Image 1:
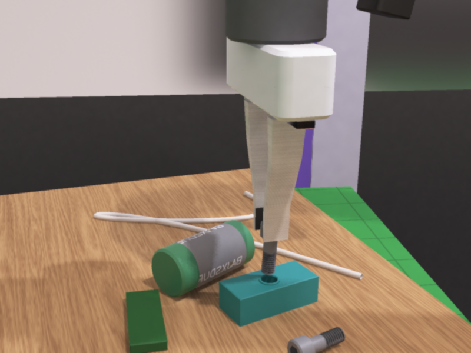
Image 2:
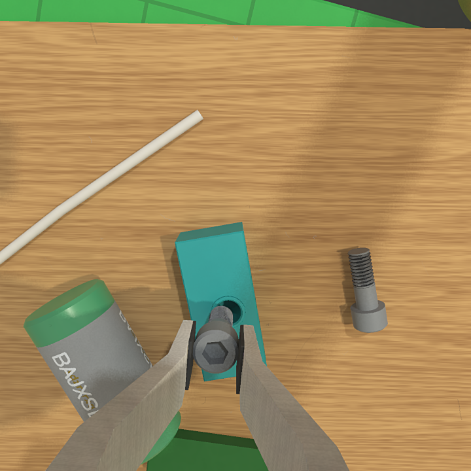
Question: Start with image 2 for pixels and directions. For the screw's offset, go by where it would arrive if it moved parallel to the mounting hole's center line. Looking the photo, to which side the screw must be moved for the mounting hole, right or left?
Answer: Right

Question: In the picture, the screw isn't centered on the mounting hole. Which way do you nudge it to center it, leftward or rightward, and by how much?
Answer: Rightward, 3.3 mm

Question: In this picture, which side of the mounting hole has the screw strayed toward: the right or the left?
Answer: It has strayed toward the left.

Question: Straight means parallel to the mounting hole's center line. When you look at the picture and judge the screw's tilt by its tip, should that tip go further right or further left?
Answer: The tip should go further left.

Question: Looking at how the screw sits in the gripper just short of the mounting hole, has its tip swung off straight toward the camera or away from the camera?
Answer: Its tip has swung 4° away from the camera.

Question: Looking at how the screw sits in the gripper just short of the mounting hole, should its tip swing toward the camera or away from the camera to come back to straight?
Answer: Its tip should swing 4° toward the camera.

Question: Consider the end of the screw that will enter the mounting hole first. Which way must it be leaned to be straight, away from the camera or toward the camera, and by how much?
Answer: Toward the camera, 4°
